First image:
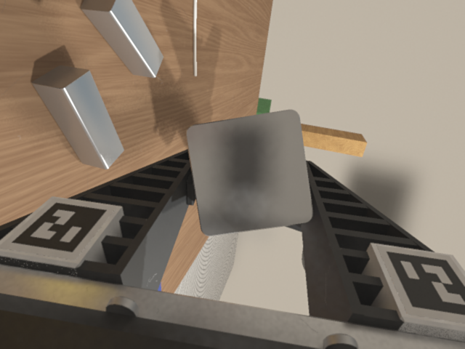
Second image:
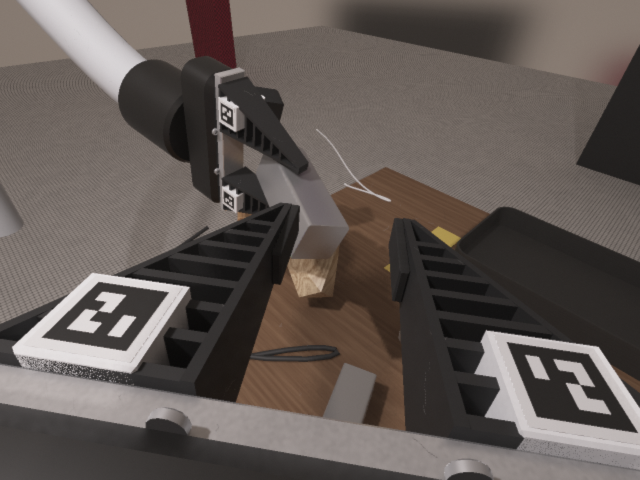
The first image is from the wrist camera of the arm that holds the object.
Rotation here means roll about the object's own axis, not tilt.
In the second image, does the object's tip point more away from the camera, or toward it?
Toward
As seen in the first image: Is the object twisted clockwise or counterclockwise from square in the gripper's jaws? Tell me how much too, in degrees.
16° counterclockwise
